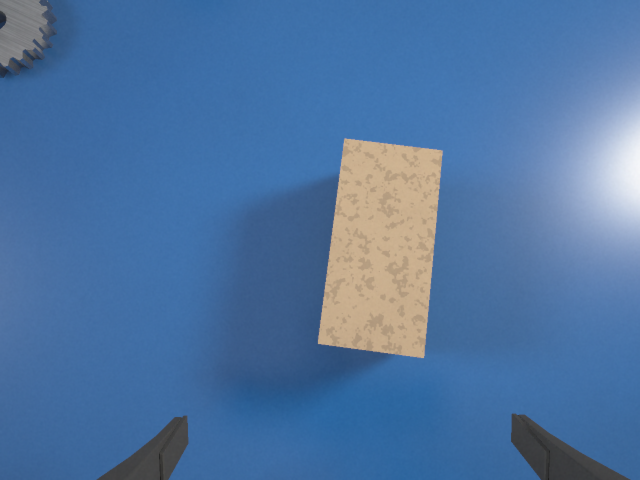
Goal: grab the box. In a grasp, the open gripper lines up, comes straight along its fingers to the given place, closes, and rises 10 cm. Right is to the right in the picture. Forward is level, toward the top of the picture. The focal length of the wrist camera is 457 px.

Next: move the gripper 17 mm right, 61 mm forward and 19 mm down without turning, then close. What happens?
It's held firmly, and lifts cleanly.
